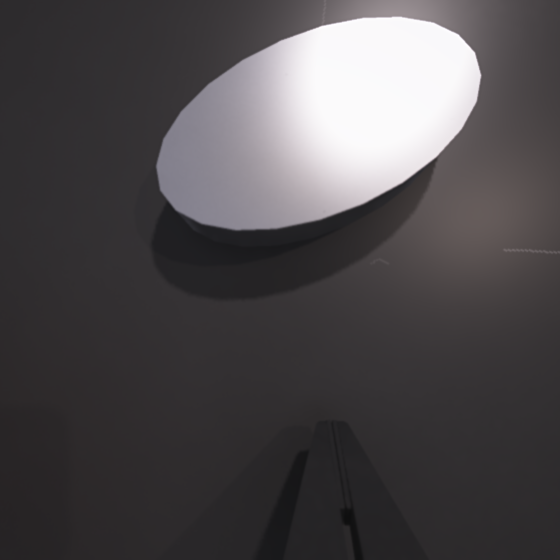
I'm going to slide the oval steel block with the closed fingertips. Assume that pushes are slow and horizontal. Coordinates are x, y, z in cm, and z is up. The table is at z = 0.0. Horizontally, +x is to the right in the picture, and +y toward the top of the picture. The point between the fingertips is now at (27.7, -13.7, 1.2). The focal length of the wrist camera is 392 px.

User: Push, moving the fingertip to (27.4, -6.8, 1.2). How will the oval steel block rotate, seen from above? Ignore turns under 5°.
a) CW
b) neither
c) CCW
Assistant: b

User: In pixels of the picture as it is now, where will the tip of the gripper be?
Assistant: (319, 181)

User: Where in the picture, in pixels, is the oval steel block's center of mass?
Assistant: (317, 138)
